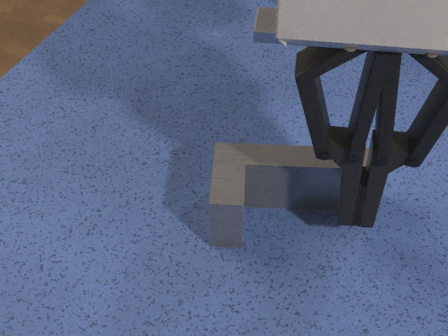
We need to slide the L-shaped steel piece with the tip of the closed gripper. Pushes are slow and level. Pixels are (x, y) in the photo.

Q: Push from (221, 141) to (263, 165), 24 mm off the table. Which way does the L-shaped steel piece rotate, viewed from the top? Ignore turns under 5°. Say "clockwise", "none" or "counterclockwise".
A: counterclockwise
